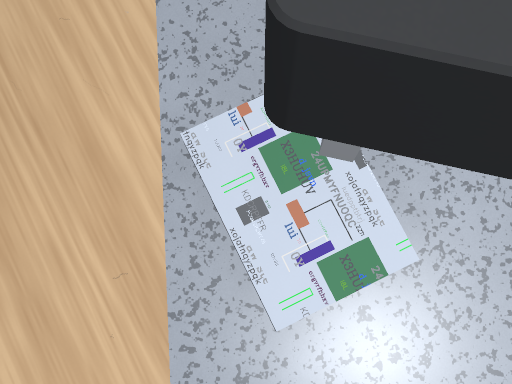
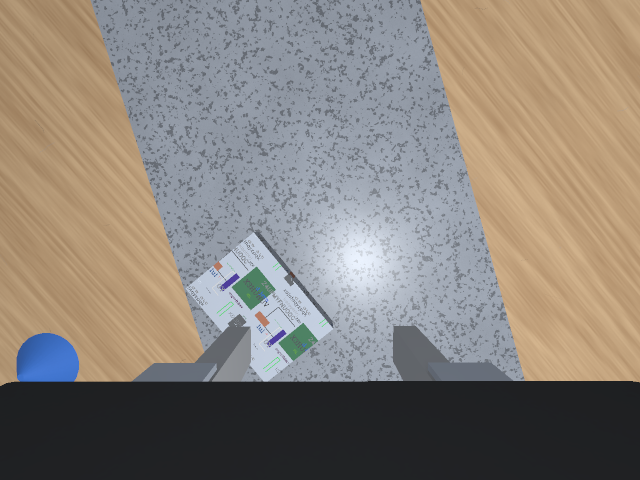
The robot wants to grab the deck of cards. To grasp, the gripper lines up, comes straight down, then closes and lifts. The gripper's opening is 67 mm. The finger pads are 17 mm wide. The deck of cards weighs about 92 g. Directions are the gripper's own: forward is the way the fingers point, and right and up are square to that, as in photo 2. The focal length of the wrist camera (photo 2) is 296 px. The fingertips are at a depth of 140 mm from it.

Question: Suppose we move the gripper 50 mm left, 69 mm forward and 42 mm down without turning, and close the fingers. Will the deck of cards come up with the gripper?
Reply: No.

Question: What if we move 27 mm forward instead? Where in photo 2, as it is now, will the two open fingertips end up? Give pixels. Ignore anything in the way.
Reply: (262, 324) and (381, 324)
